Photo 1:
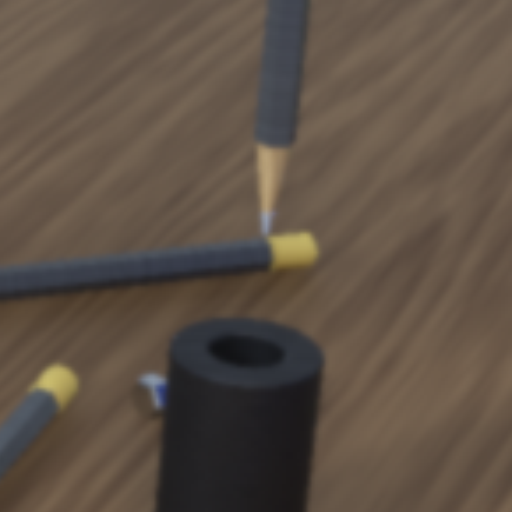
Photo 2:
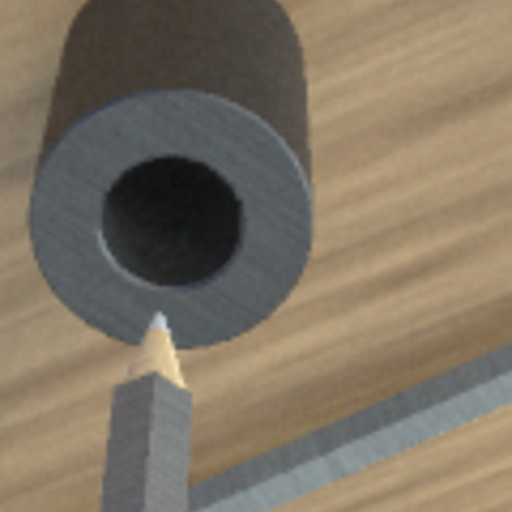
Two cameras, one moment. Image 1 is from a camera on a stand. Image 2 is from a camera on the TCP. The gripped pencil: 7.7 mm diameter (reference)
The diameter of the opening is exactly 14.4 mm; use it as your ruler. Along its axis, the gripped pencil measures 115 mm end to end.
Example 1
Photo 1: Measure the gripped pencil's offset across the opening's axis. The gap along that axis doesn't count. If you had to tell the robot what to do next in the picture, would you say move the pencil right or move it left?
I'd say move it left.
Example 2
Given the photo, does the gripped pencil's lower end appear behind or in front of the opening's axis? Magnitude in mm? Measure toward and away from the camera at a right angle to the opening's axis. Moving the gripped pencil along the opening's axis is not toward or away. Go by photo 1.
0.5 mm in front
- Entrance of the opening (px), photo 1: (247, 349)
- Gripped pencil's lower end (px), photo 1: (265, 233)
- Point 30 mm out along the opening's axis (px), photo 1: (262, 200)
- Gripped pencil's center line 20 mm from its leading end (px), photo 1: (275, 130)
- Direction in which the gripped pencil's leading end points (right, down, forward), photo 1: [-0.07, 0.86, 0.51]
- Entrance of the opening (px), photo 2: (171, 224)
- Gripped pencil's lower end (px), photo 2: (158, 316)
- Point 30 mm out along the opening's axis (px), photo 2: (160, 359)
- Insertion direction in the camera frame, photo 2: [0.01, -0.42, 0.91]
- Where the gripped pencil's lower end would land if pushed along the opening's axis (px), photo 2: (167, 213)
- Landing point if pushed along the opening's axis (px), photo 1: (253, 351)
